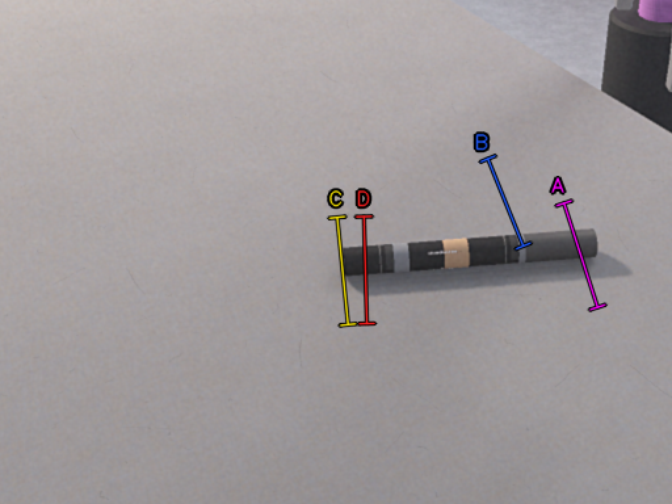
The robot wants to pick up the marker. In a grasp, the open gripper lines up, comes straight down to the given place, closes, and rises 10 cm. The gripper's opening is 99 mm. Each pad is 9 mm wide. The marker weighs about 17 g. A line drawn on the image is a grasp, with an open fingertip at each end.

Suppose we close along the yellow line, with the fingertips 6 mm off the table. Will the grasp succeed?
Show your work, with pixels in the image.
Open fingertips: [337, 217] and [348, 324]
Way in: clear.
The fingers overlap it by 10 mm from their tips.
Width at the pads: 15 mm
Once gripped, the pads press on it head-on.
Weight: about 17 g
Center of mass: [470, 252], 70 mm horizontally from the middle of where it's gripped
The pads can hold that.
Answer: Yes
